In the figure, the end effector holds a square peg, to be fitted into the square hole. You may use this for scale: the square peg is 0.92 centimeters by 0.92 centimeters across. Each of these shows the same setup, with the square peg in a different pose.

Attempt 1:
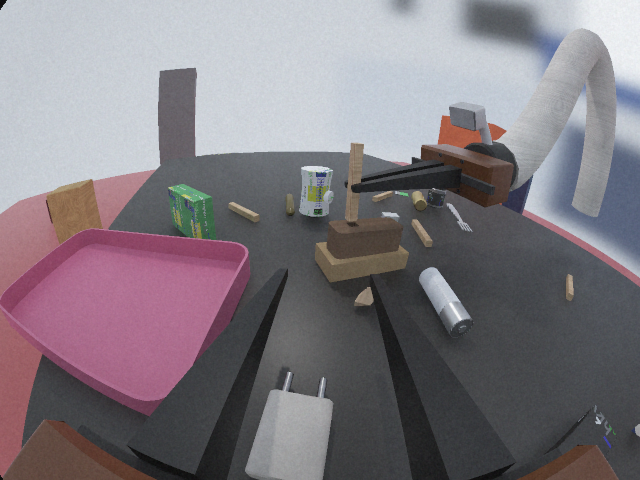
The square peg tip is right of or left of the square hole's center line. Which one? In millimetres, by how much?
2 mm left

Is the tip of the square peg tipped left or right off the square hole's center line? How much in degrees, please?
2.2° right
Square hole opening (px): x=352, y=224

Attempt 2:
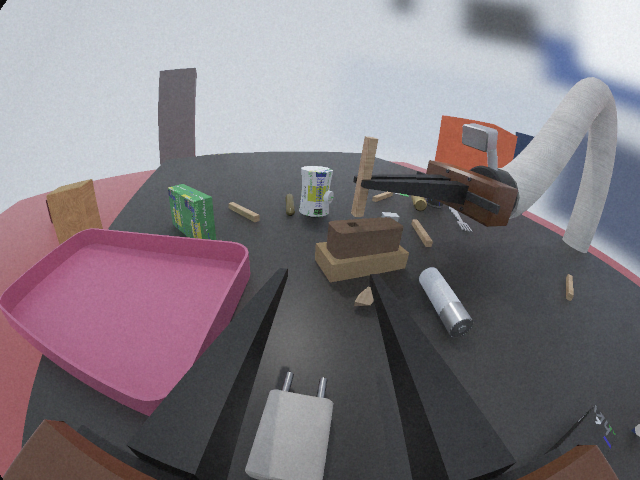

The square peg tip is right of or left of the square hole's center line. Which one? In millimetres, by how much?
3 mm right

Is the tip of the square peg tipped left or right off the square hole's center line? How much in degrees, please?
2.7° left
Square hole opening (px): x=352, y=224

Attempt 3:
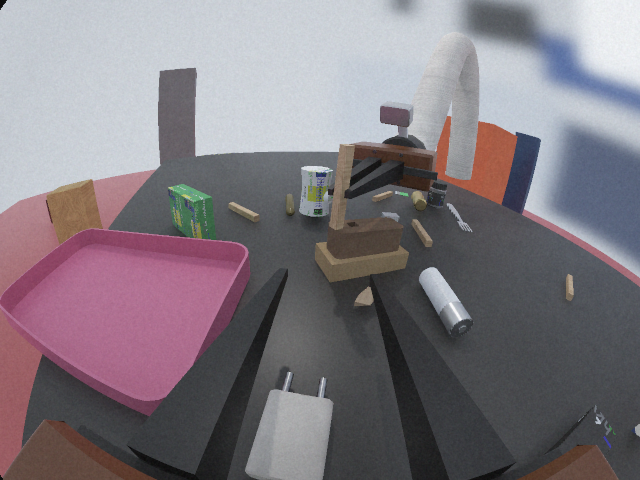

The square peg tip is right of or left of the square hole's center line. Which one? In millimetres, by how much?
14 mm left

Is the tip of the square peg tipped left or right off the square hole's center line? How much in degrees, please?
1.5° left
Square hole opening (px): x=352, y=224

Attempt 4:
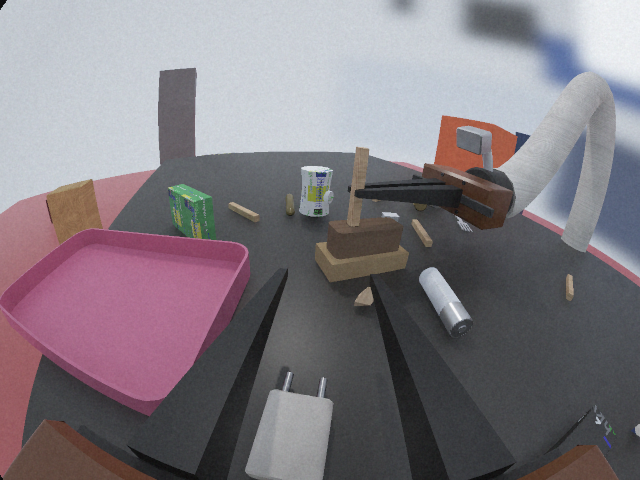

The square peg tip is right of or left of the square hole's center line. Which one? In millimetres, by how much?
0 mm

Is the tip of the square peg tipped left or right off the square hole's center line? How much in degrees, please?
0.0°
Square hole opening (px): x=352, y=224

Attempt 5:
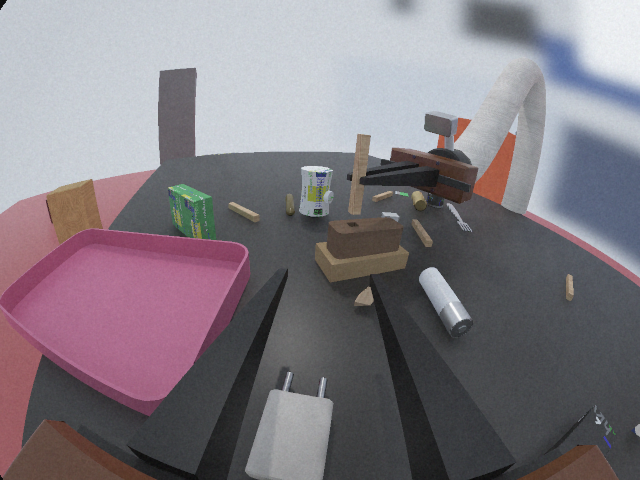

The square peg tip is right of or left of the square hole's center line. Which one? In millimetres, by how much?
0 mm

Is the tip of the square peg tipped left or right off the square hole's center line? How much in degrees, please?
0.1° right
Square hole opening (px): x=352, y=224

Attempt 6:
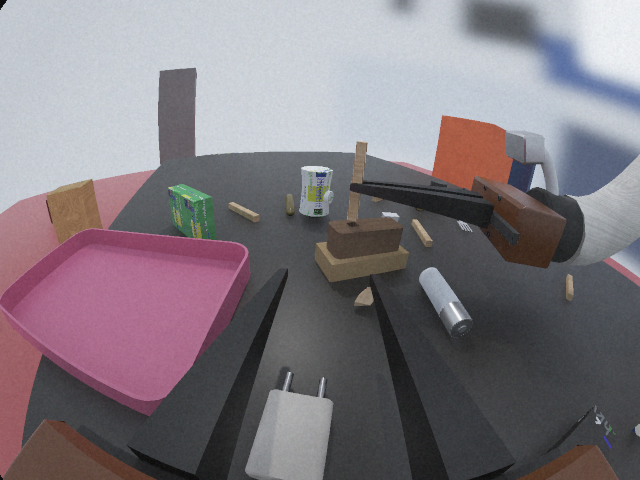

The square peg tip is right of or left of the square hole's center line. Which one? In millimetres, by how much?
1 mm left

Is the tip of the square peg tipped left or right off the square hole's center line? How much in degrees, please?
0.3° left
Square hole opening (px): x=352, y=224

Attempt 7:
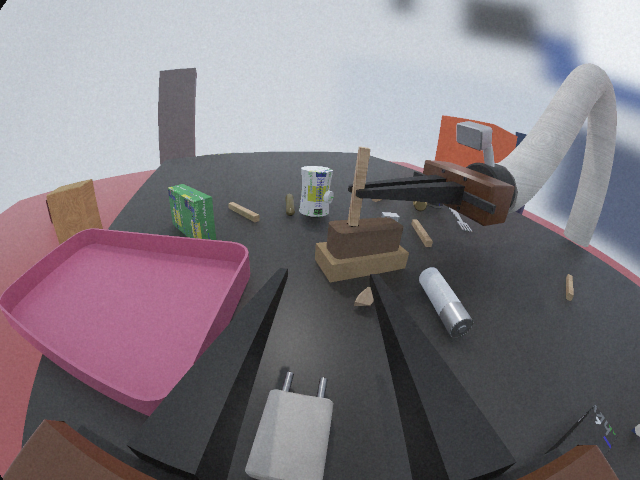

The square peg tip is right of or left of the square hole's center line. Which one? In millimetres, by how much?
0 mm

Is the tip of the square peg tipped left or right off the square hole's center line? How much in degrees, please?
1.3° left
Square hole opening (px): x=352, y=224

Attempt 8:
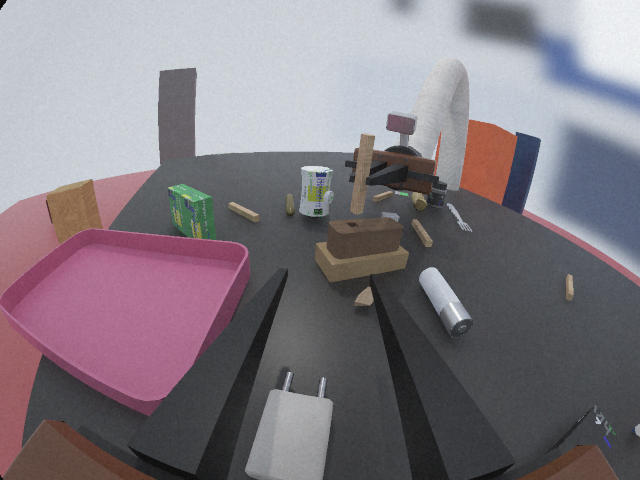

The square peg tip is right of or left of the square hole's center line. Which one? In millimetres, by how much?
2 mm right

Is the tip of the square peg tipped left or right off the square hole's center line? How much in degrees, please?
1.1° left
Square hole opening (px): x=352, y=224
